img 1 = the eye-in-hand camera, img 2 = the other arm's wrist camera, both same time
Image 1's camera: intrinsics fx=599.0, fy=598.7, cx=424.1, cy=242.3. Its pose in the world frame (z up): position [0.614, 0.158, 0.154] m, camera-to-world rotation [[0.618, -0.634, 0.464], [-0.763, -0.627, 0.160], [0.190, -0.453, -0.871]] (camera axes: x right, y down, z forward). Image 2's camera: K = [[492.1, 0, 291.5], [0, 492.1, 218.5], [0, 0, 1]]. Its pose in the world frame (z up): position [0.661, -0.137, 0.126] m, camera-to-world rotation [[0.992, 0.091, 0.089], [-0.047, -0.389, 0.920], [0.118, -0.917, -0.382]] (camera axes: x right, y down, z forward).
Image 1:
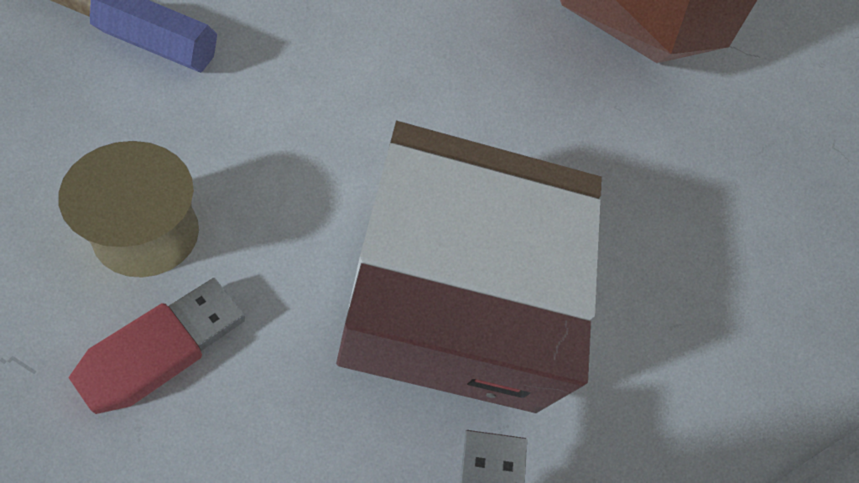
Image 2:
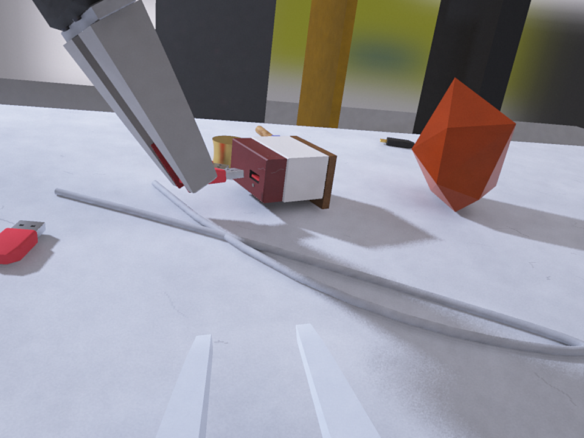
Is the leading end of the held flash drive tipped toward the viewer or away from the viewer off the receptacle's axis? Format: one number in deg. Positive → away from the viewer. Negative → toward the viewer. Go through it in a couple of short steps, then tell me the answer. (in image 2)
Leading end at (239, 172)
10 mm back along its center line: (223, 174)
If it were straight, that would be at (223, 173)
The difference has a component of 0.3 px toward the viewer
At about 0.7 px/mm, that's 0.3 / 0.7 = 0.4 mm
Its rear end leans asin(0.4 / 10) = 2° that way, so its leading end points away from the viewer
Final answer: 2
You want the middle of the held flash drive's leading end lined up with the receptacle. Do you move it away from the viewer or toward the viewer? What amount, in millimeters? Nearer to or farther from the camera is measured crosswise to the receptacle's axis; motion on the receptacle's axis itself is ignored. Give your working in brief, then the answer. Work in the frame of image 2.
Image 2: leading end at (239, 172), receptacle at (254, 176)
Image 1: leading end at (495, 435), receptacle at (498, 388)
Let g be the gap along the axis, d the offset away from image 2's camera, and s the offset downward in image 2
s ≈ -2.8 mm
In image 2 it looks 8.8 mm out along the axis: 0.89 g + 0.46 d = 8.8
In image 1 it looks 0.6 mm across the axis (right is positive): -1.0 d + 0.08 s = 0.6
Solving: g = 10.3 mm, d = -0.8 mm
Final answer: 0.8 mm away
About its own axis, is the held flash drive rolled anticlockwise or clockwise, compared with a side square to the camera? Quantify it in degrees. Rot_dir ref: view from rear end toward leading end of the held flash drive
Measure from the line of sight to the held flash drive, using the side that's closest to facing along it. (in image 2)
9° clockwise
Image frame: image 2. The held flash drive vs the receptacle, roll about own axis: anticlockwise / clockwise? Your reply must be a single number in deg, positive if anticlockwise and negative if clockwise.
12
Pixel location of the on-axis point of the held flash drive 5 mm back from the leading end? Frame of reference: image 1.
(493, 462)
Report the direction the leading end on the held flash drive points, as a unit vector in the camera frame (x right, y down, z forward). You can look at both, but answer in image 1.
[0.14, -0.88, 0.45]
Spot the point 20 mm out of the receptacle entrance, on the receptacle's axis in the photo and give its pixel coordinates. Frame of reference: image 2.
(223, 178)
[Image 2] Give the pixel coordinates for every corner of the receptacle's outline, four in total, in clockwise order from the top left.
(249, 169), (259, 175), (258, 184), (249, 177)
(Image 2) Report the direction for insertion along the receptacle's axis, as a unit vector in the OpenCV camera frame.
[0.85, -0.11, 0.52]
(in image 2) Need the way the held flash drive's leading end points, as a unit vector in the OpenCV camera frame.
[0.83, -0.15, 0.54]
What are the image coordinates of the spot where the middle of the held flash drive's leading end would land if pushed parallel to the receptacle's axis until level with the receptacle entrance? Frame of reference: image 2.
(254, 171)
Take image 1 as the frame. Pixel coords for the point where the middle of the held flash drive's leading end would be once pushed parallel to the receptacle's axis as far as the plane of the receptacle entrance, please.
(501, 384)
